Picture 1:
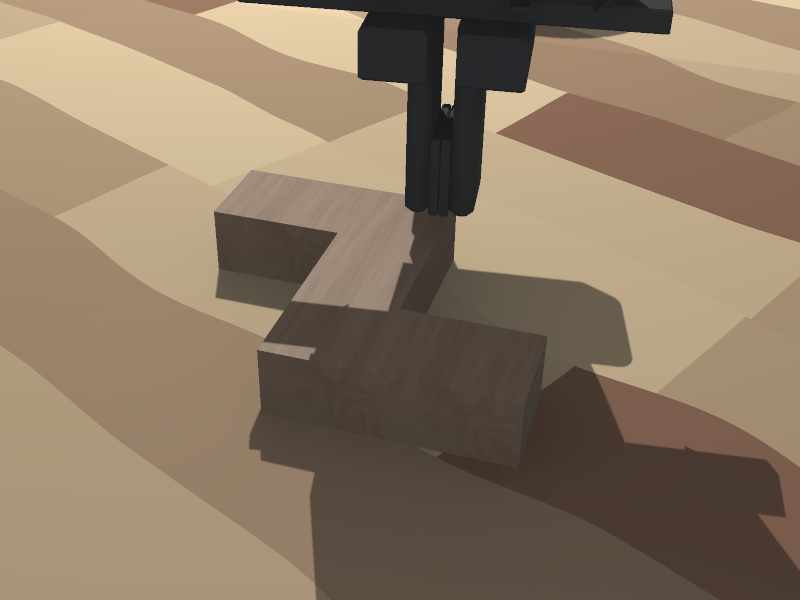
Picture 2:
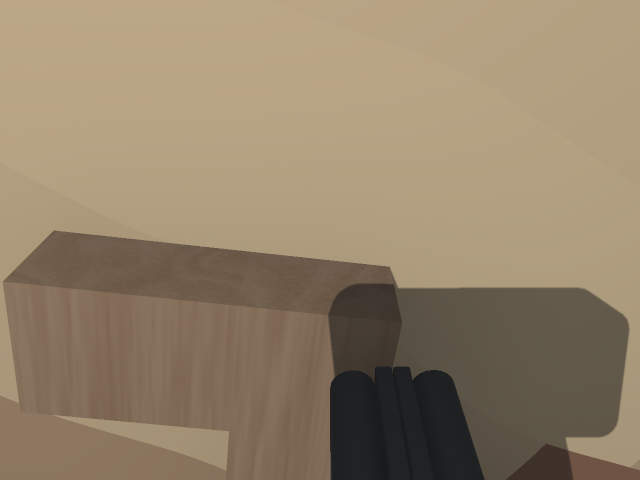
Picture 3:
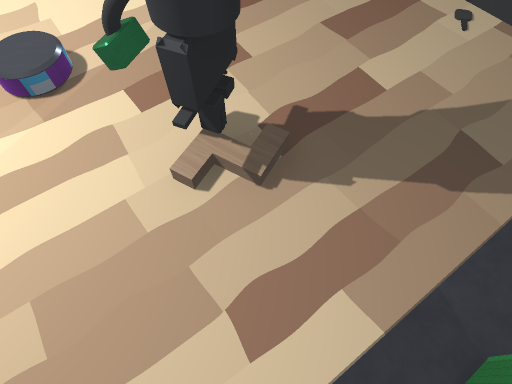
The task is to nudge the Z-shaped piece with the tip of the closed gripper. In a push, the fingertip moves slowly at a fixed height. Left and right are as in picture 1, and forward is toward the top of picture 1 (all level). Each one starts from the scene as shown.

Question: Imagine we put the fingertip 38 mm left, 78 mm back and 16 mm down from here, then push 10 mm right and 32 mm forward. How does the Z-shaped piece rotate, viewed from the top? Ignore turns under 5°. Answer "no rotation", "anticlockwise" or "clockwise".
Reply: no rotation

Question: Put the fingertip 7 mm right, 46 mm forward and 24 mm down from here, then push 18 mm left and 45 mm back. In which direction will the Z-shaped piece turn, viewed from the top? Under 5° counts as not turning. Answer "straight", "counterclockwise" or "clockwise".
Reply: straight

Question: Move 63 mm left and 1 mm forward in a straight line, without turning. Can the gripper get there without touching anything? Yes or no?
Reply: Yes

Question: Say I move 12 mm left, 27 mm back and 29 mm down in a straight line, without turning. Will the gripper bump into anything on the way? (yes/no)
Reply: yes

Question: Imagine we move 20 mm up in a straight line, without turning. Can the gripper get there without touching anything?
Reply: Yes
